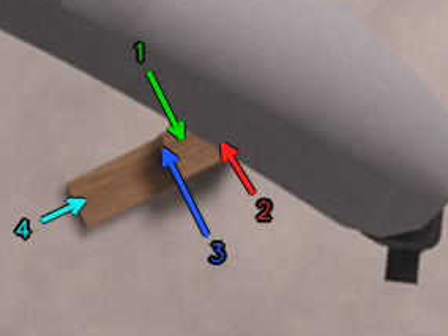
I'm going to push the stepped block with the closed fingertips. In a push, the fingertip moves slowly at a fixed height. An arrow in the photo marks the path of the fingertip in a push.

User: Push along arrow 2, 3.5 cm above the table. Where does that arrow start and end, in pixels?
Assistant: From [252, 192] to [223, 145]

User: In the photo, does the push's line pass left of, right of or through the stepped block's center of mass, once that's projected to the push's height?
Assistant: Right of it

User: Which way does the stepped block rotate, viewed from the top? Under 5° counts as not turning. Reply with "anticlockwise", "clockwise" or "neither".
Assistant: anticlockwise
